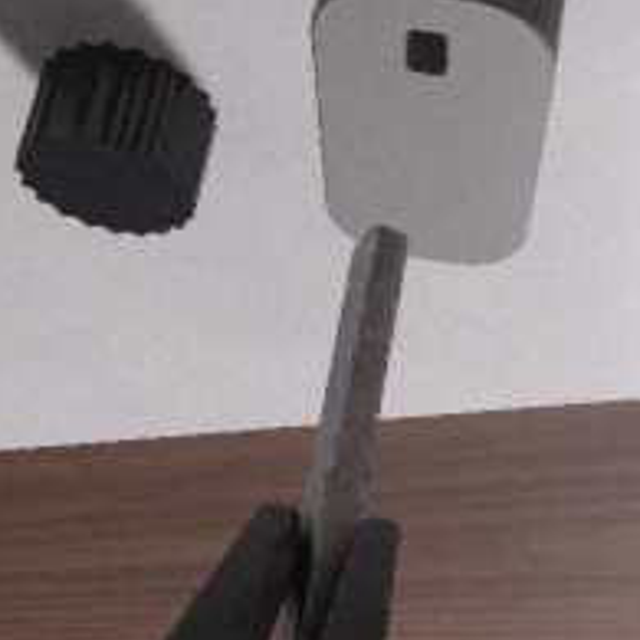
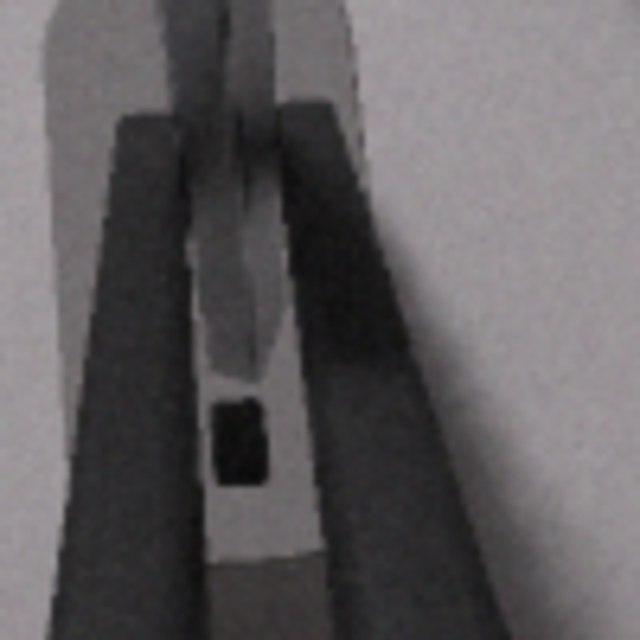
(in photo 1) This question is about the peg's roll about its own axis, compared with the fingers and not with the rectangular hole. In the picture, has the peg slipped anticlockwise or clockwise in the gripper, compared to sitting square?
clockwise
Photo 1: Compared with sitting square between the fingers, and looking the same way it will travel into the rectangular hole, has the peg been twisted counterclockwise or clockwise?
clockwise
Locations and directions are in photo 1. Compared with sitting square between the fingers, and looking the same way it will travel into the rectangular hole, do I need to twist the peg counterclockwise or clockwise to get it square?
counterclockwise
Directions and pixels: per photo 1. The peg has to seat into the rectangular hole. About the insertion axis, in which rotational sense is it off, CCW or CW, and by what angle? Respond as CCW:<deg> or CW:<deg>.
CW:23
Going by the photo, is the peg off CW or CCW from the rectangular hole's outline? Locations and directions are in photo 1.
It's off 23° CW.
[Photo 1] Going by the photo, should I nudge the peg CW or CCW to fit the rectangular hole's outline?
Nudge it 23° CCW.
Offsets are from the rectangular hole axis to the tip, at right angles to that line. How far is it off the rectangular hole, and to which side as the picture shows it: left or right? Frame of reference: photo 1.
1.1 mm to the left
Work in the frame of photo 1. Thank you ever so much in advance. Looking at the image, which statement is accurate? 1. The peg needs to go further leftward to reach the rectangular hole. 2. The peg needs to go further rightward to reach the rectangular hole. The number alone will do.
2
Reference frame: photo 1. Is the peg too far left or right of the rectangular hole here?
left
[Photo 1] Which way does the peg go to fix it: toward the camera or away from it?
Toward the camera, 2.4 mm.
